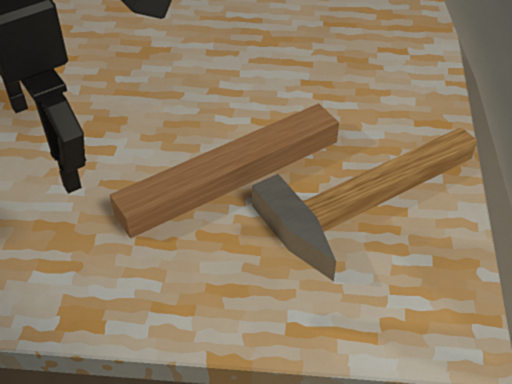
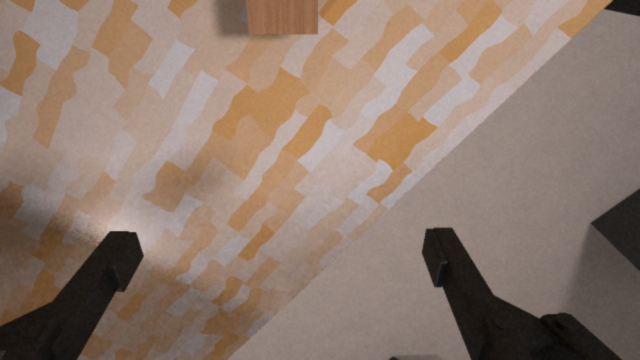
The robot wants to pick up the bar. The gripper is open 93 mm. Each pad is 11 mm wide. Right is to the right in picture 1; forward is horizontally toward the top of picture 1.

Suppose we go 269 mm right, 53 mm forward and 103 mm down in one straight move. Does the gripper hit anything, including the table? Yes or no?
No
